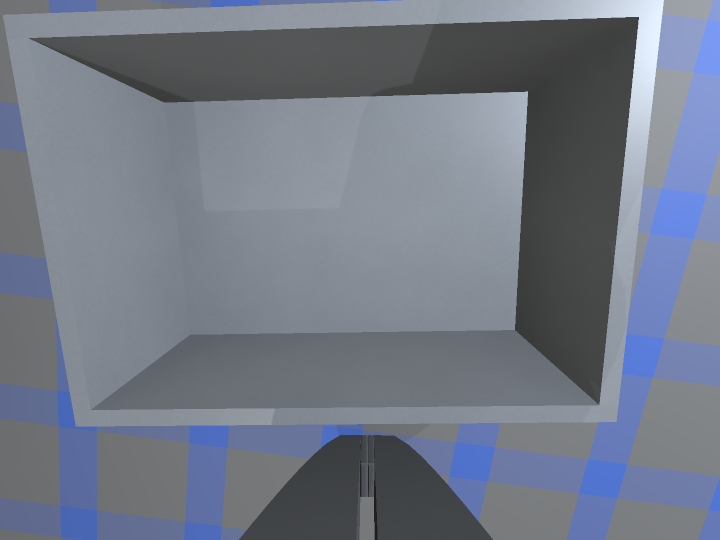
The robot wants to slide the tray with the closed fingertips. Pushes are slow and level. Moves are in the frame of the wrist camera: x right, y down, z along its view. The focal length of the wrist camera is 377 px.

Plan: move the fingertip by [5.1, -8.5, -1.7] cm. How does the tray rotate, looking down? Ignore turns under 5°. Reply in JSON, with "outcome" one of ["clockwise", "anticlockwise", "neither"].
{"outcome": "anticlockwise"}

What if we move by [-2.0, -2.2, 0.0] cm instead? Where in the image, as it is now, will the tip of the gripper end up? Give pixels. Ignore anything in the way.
[311, 387]
